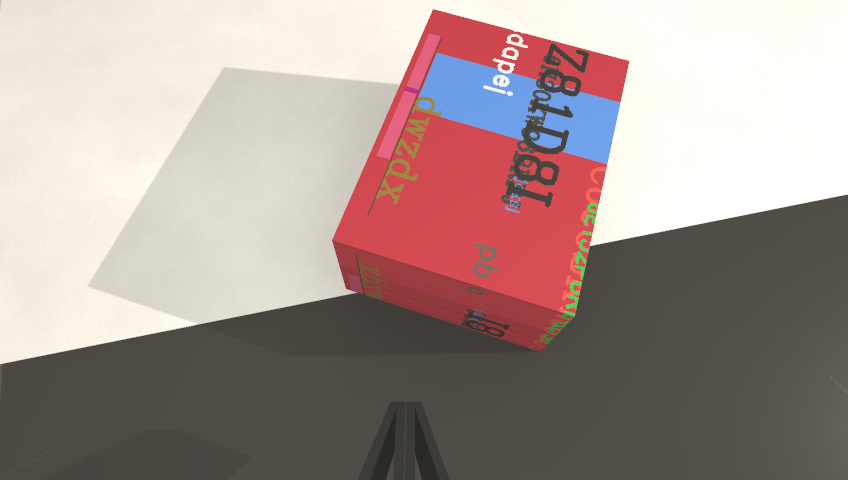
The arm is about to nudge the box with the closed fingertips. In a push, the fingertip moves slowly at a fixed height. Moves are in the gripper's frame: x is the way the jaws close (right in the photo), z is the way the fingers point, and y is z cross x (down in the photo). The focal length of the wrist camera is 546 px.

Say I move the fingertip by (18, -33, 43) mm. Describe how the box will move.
It slides along with almost no turn.
